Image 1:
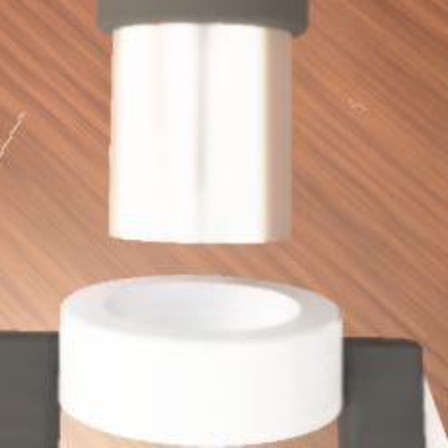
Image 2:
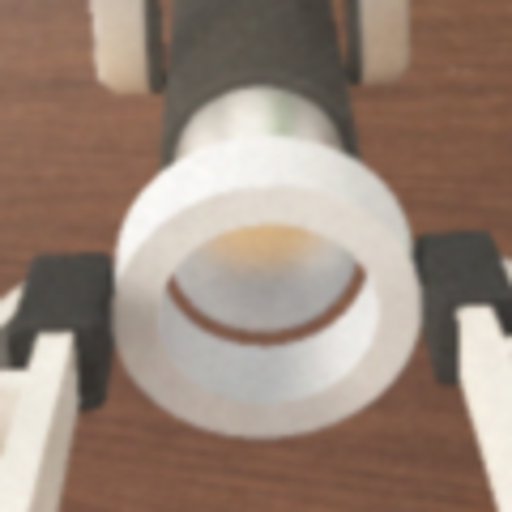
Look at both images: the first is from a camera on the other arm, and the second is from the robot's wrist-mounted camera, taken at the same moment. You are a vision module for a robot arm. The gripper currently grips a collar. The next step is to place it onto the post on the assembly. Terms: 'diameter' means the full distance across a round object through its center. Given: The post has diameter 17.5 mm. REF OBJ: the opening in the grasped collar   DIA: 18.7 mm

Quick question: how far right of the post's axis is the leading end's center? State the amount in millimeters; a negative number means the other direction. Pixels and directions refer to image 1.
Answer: 0.2
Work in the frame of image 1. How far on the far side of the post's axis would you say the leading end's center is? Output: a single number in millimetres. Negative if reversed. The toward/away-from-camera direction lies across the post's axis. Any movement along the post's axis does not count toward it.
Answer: -1.7
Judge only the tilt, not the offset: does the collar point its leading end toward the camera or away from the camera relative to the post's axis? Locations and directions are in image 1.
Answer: Toward
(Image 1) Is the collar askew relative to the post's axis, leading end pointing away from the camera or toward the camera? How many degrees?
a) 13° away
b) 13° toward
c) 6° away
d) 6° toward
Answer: d
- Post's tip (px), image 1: (199, 235)
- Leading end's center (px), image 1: (200, 304)
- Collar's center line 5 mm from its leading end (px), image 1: (200, 358)
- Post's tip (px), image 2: (264, 249)
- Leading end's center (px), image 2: (266, 262)
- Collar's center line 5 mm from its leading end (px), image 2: (267, 293)
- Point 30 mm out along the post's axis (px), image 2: (272, 422)
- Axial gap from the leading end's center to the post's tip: 6.2 mm
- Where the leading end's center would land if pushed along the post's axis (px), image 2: (265, 232)
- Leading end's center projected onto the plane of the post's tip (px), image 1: (201, 237)
